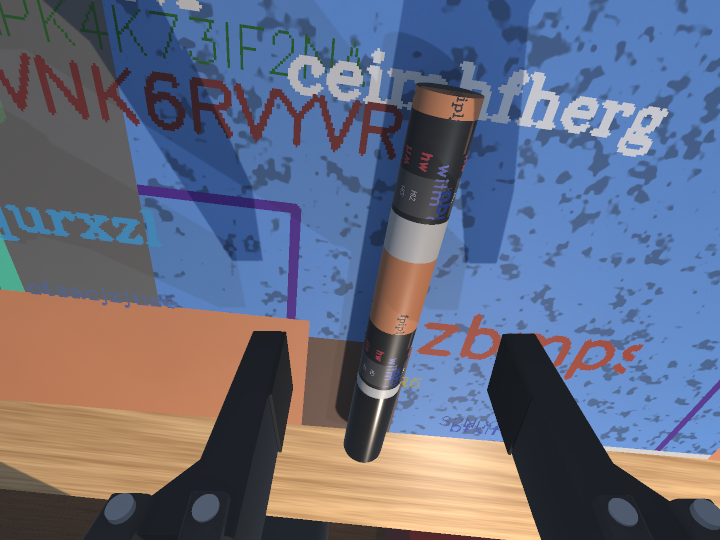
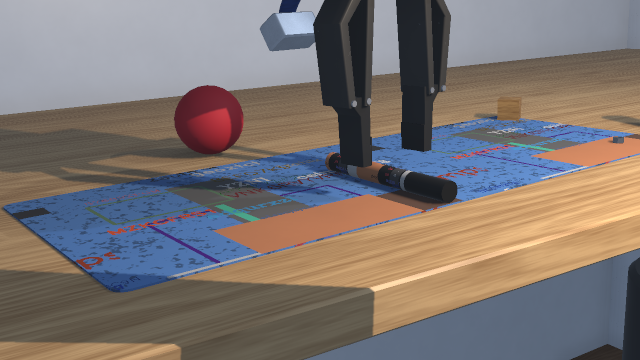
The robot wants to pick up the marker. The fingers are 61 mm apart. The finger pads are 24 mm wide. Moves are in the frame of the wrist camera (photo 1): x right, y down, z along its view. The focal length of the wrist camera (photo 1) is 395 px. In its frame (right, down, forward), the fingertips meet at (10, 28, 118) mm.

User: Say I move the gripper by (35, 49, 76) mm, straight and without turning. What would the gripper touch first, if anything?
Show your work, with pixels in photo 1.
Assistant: Path of the gripper's tip: (392, 362) to (450, 425)
Height above the table: 24 mm to -13 mm
After 46 mm, a finger hits the marker at (348, 422).
Answer: The marker

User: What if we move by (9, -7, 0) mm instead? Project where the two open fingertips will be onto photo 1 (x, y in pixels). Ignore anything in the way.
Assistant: (320, 338) and (524, 340)

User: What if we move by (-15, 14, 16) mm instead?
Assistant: (255, 391) and (435, 393)

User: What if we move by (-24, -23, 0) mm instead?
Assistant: (210, 283) and (414, 285)

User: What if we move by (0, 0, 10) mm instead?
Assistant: (295, 354) and (483, 356)
